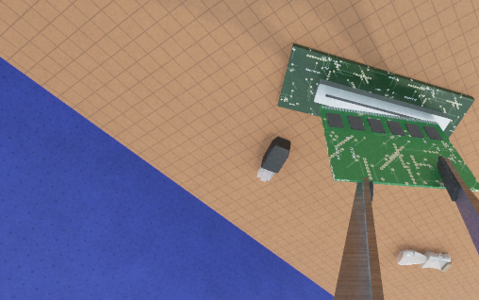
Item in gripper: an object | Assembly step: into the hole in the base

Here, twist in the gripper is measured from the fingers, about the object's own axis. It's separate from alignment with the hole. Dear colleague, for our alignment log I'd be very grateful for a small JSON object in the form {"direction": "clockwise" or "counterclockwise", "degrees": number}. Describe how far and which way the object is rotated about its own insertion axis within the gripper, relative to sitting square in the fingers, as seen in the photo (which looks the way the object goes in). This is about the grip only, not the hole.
{"direction": "clockwise", "degrees": 15}

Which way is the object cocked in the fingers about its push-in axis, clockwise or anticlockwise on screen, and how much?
clockwise, 15°

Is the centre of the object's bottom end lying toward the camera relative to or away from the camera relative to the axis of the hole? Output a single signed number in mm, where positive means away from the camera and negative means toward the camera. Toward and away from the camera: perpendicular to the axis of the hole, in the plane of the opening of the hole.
-2.9

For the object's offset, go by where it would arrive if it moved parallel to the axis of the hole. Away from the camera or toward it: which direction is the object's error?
Toward the camera.

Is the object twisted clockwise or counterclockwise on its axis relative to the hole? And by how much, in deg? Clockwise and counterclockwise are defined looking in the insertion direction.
counterclockwise, 4°

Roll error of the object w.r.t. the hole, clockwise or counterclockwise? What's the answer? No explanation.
counterclockwise

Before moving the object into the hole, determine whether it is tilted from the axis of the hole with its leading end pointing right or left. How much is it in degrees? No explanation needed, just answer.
left, 6°

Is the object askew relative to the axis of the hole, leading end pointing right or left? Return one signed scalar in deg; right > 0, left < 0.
-6

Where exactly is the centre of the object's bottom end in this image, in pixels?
(381, 114)

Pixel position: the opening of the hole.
(384, 110)

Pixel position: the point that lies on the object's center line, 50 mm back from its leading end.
(402, 161)

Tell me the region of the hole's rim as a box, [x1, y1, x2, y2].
[327, 94, 437, 125]

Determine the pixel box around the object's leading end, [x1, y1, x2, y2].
[322, 105, 434, 122]

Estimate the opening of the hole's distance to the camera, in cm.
23.3 cm

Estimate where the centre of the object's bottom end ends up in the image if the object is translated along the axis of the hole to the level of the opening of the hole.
(379, 108)
